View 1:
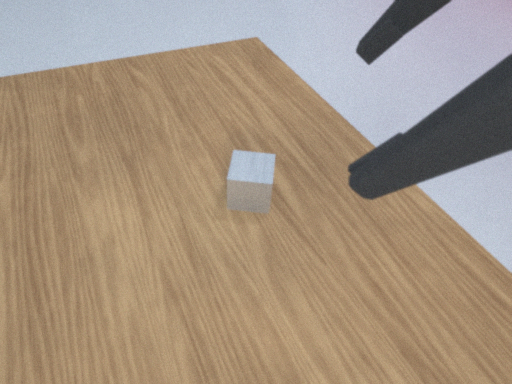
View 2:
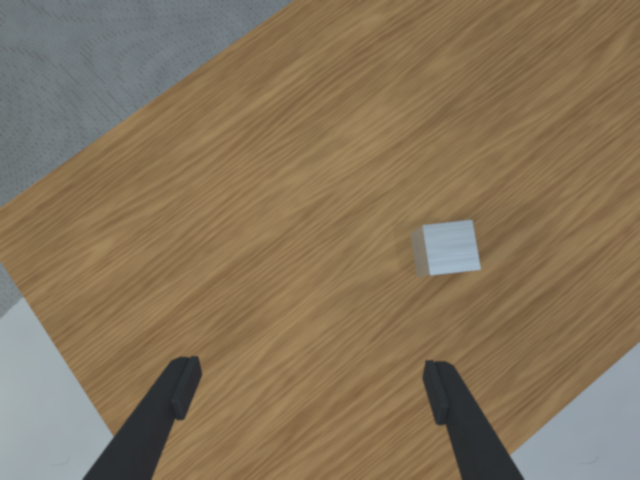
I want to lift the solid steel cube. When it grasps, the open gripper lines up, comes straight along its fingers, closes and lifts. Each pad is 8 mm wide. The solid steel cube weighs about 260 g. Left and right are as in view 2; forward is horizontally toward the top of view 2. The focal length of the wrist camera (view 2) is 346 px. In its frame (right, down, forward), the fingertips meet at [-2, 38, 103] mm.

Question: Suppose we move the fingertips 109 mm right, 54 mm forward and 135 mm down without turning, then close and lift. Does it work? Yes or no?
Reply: No

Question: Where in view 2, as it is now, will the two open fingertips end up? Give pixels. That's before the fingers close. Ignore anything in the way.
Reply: [427, 243] and [522, 244]

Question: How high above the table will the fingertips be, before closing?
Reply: 10 mm

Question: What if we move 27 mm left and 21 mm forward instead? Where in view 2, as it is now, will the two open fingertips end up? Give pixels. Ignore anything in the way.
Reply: [117, 294] and [331, 297]

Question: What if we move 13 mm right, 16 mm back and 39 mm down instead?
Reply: [265, 384] and [430, 386]

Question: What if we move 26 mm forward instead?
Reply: [205, 276] and [419, 278]
